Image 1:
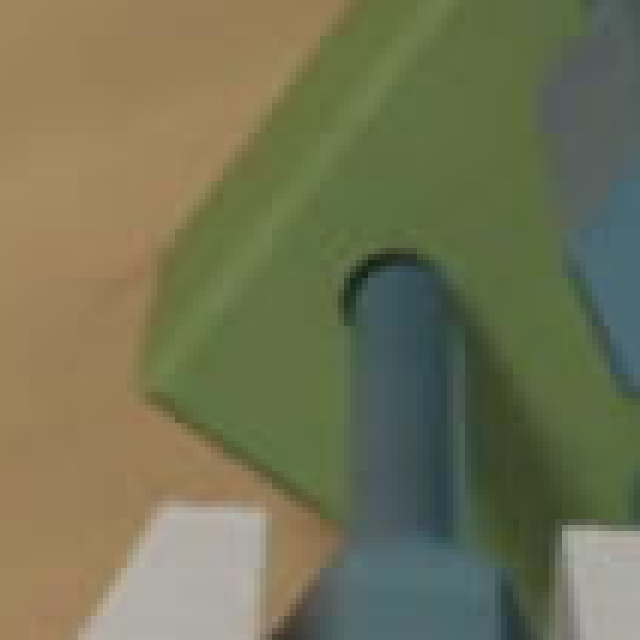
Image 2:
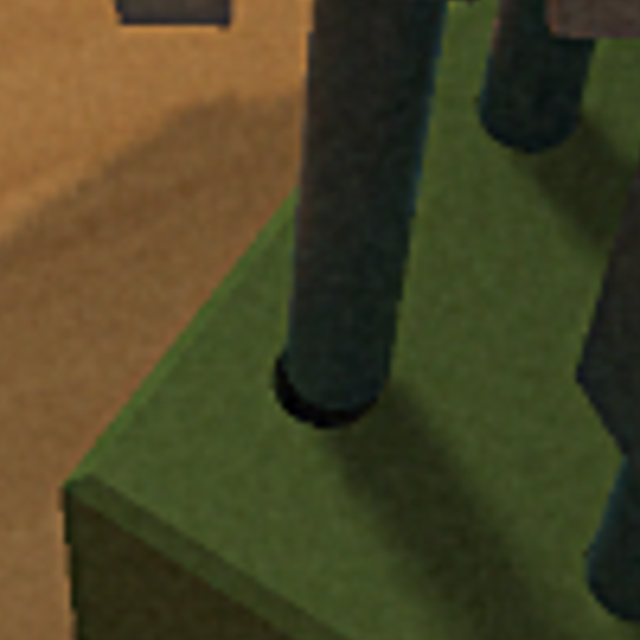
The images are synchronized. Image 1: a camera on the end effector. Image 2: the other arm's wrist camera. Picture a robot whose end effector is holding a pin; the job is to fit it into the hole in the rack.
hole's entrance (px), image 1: [396, 302]

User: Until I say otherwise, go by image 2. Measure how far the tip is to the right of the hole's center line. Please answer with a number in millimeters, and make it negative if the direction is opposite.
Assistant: 0
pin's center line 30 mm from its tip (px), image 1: [406, 544]
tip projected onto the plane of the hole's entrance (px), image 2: [336, 377]
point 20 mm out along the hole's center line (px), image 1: [397, 436]
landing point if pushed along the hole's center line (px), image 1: [406, 300]
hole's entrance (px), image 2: [326, 379]
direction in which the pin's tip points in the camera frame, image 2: [0.02, 0.47, 0.88]
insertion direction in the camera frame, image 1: [0.05, -0.33, 0.94]

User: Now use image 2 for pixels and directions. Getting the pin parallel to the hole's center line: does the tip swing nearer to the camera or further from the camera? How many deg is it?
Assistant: nearer, 1 deg
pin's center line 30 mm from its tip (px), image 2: [372, 57]
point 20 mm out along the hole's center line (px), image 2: [348, 188]
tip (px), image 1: [406, 311]
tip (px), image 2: [337, 361]

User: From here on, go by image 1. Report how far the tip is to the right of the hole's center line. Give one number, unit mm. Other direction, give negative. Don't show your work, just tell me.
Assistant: 1
